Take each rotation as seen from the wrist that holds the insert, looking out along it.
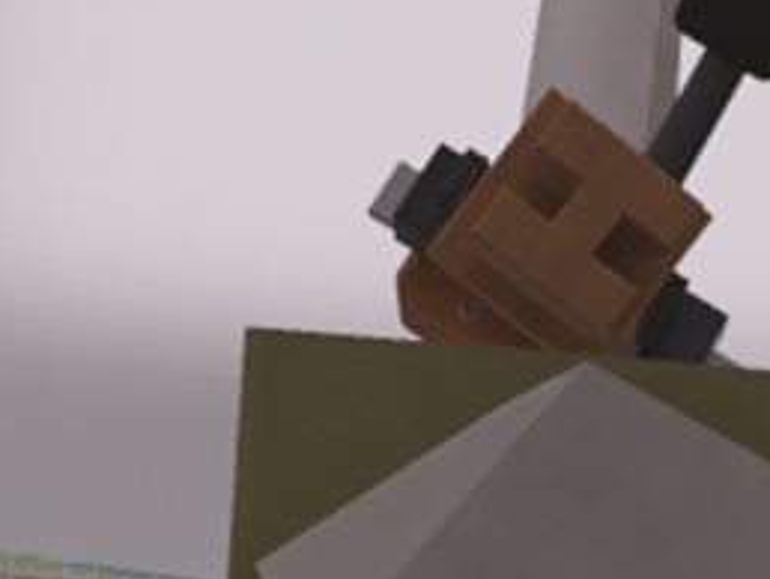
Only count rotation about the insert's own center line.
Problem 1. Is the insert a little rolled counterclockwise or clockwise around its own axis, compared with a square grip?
Counterclockwise
